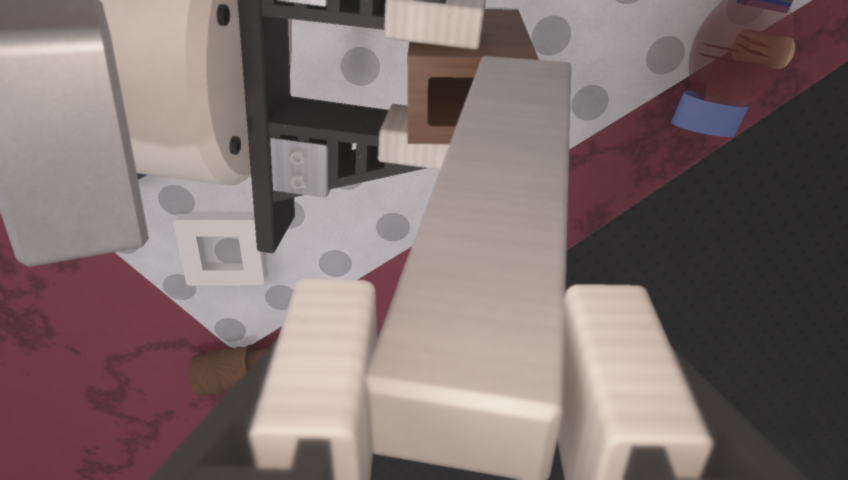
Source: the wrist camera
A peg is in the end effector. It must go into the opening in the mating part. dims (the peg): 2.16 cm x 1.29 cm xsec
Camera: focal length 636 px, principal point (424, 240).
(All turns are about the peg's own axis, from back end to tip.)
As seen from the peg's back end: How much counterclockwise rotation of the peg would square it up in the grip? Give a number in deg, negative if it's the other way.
0
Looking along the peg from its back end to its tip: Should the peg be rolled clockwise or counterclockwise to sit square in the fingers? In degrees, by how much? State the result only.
0°
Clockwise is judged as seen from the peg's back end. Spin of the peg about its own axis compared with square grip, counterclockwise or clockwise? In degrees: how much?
0°
